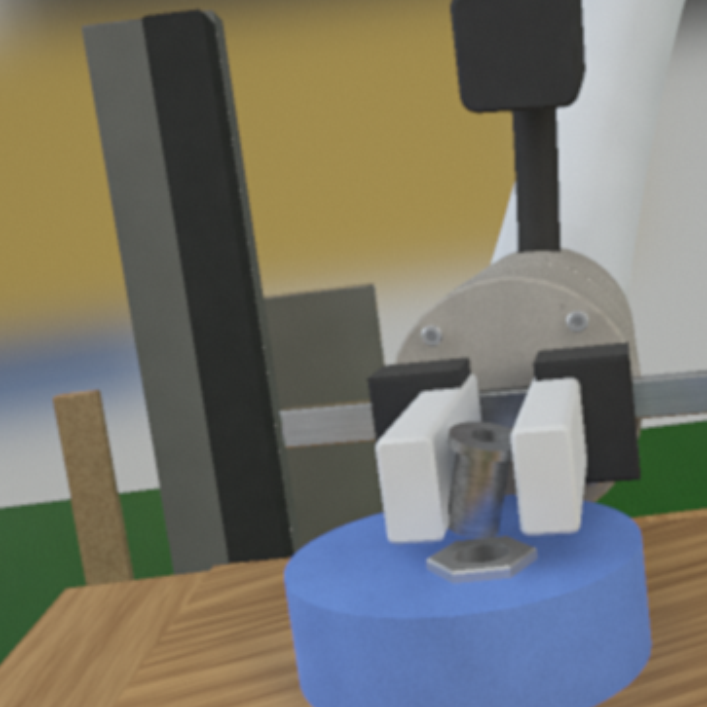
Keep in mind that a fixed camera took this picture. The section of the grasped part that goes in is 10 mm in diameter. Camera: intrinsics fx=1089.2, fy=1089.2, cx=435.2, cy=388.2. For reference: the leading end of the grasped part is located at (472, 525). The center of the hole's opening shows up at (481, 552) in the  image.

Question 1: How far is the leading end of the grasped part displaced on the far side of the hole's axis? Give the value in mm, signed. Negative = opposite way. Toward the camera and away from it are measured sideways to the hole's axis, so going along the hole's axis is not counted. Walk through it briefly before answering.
Tip at (472, 525), hole at (481, 552)
Gap along the axis ≈ 5.2 mm
Pushed straight in, it lands at (475, 552)
Its miss has a component of 0.8 px farther from the camera
Scale that way ≈ 1.76 px/mm
Offset = 0.8 / 1.76 = 0.5 mm
So: 0.5

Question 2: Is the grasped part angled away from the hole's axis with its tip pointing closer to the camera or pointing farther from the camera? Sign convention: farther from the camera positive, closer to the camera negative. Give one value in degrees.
10

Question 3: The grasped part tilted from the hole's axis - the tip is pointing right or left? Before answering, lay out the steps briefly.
Tip at (472, 525)
10 mm back along its center line: (479, 476)
If it were straight, that would be at (466, 473)
The difference has a component of 13.1 px right
At about 5.49 px/mm, that's 13.1 / 5.49 = 2.4 mm
Its tail end leans asin(2.4 / 10) = 14° that way, so its tip points left
So: Left

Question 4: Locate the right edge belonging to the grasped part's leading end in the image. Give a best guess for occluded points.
(499, 528)

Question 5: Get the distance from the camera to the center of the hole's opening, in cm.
20.4 cm

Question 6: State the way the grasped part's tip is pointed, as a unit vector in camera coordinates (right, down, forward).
[-0.12, 0.94, 0.33]
